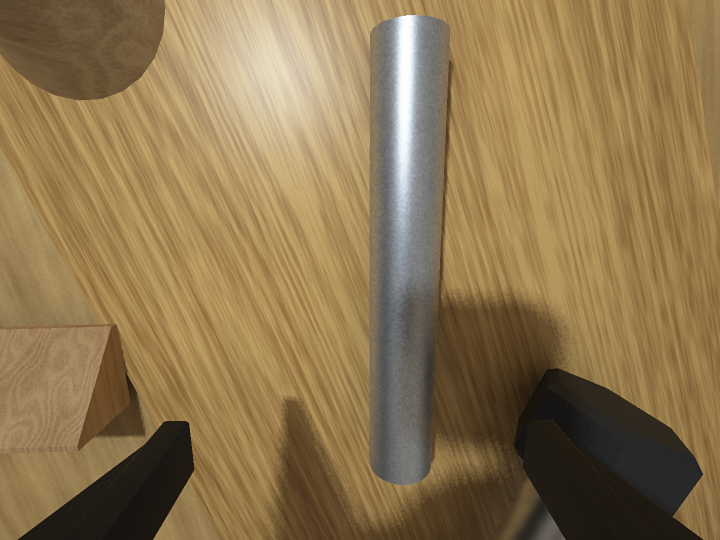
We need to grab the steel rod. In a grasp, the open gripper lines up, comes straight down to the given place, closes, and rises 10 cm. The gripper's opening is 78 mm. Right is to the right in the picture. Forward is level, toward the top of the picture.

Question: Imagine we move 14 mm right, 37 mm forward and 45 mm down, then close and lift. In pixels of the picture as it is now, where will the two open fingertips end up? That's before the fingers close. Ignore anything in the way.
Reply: (284, 257) and (515, 257)

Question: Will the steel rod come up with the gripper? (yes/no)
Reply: no

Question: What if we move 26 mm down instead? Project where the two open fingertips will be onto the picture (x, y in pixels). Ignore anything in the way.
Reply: (231, 386) and (485, 385)

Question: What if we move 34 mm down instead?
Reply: (239, 373) and (477, 372)

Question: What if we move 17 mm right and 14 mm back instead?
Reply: (268, 495) and (588, 494)

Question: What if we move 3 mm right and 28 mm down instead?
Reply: (244, 383) and (494, 382)

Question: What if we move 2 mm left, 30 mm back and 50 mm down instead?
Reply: (251, 424) and (452, 423)

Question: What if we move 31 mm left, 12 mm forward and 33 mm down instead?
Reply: (139, 340) and (385, 340)

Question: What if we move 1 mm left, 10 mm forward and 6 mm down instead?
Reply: (197, 393) and (513, 392)

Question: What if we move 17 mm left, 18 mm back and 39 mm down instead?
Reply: (198, 414) and (420, 413)
